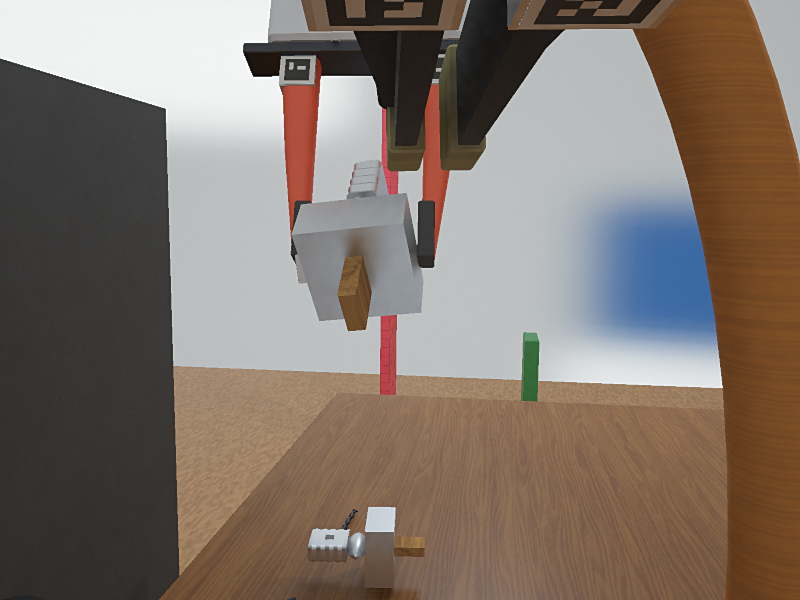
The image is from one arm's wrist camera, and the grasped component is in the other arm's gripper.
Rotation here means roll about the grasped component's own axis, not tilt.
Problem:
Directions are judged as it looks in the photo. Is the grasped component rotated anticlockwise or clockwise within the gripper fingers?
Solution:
Anticlockwise
